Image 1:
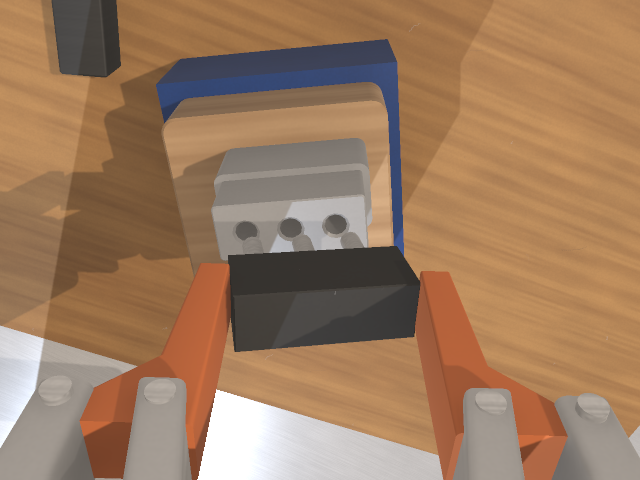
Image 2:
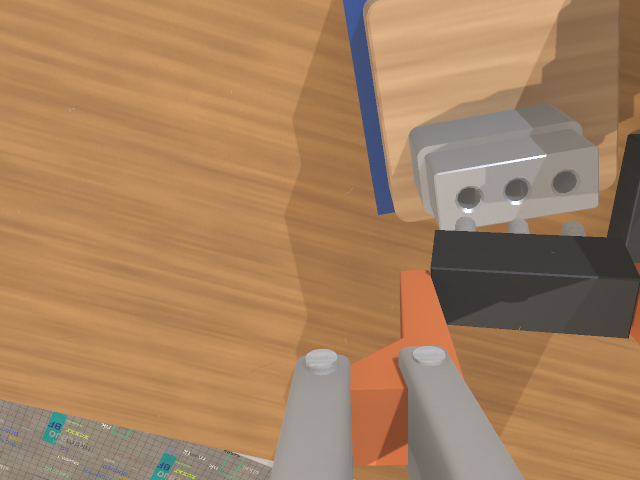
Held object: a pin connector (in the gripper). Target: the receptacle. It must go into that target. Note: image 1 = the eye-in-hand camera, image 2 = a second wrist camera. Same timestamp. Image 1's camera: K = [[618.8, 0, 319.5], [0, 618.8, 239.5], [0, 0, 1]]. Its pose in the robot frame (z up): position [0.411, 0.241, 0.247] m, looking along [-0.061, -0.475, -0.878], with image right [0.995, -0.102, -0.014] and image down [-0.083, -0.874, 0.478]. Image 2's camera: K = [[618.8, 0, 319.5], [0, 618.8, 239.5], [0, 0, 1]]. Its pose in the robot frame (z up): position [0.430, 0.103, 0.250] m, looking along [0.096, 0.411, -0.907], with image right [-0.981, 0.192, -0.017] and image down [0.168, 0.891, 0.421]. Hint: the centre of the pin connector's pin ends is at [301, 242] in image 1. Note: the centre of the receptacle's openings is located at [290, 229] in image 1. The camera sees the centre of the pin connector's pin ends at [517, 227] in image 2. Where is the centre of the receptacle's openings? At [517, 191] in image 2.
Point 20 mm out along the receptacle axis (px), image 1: [286, 268]
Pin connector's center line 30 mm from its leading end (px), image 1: [325, 310]
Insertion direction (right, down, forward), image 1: [0.01, -0.48, 0.88]
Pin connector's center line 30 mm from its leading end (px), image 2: [527, 295]
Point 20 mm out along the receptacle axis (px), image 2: [541, 222]
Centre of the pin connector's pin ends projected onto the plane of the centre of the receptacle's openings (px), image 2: [502, 205]
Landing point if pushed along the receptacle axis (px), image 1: [303, 217]

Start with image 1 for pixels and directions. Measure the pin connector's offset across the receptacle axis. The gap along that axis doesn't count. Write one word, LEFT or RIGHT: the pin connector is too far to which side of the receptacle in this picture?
RIGHT

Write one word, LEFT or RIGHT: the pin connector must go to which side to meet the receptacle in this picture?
LEFT

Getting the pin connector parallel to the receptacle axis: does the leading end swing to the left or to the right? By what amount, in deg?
Right, 11°

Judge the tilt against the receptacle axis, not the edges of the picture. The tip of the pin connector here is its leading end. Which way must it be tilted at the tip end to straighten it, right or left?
right

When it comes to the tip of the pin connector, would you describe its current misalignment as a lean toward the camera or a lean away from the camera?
Away

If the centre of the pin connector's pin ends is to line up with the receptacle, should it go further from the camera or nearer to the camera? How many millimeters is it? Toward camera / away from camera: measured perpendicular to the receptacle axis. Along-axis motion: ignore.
Further, 4 mm

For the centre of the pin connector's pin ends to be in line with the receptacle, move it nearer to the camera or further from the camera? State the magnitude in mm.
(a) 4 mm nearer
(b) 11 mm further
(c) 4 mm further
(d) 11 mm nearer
c

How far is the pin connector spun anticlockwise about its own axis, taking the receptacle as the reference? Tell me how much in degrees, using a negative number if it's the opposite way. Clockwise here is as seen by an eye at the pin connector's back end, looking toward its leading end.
-8

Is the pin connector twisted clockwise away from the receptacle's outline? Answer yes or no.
Yes

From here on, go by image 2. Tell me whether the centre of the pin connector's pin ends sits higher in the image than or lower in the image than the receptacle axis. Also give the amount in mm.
Lower, 4 mm

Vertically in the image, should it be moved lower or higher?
Higher
